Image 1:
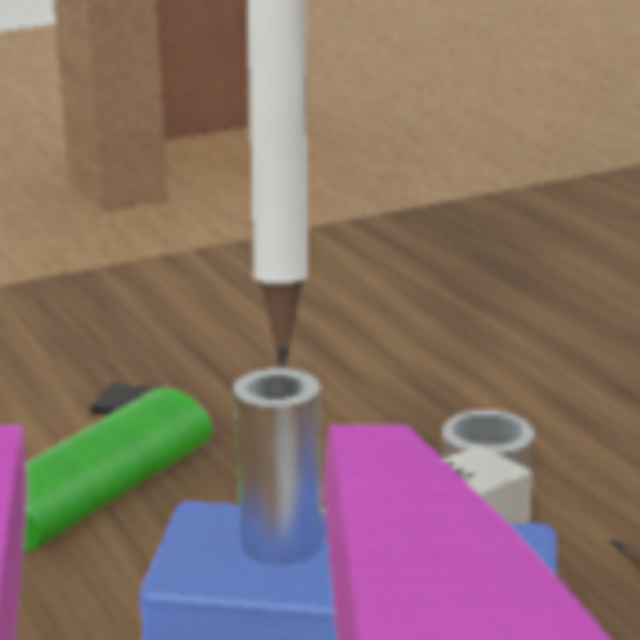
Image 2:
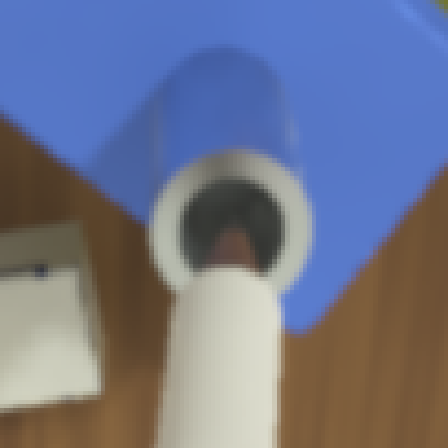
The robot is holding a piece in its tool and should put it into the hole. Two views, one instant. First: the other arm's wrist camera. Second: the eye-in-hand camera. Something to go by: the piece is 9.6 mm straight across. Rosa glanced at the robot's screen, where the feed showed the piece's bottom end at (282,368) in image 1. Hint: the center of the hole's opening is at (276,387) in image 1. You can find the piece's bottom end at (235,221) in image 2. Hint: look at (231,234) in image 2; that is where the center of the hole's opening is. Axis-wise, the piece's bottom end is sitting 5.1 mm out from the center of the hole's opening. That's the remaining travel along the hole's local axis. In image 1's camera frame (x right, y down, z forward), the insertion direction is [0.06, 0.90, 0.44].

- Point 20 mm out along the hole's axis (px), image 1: (273,287)
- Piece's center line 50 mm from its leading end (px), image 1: (277,92)
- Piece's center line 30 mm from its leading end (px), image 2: (220,397)
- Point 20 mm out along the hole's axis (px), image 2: (239,316)
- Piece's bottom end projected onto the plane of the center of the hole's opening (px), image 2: (233,203)
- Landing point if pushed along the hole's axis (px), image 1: (283,393)

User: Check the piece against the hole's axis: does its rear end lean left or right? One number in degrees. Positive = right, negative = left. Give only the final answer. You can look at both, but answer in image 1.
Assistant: 0

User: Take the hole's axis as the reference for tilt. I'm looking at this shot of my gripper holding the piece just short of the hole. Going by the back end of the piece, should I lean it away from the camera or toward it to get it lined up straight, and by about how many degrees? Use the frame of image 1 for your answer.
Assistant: Toward the camera, 8°

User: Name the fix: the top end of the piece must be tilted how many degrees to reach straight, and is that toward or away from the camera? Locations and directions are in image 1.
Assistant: 8 degrees toward the camera

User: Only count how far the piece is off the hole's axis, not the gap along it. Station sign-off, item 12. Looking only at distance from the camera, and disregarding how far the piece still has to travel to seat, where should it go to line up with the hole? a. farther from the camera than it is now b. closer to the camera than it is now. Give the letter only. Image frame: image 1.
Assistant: a

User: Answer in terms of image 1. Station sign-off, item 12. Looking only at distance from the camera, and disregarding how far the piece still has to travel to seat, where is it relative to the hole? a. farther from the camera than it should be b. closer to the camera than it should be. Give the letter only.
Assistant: b

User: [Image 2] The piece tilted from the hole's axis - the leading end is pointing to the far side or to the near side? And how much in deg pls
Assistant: Near side, 7 degrees

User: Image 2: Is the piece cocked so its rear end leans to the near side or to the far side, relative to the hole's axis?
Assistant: Far side
